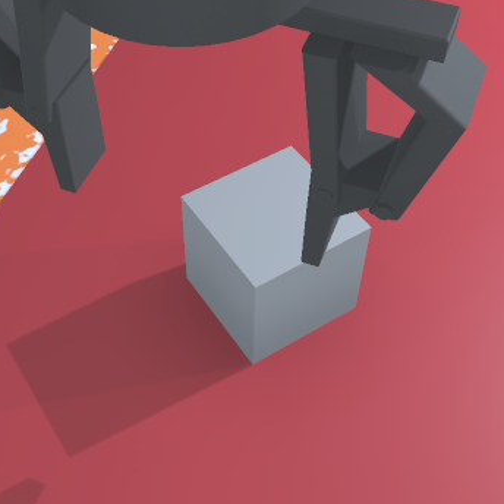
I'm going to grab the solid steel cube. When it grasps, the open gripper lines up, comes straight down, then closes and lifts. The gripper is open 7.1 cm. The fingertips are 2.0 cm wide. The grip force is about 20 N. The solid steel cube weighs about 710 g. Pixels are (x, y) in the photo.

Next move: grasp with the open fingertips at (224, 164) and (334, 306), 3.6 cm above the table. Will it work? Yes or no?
Yes
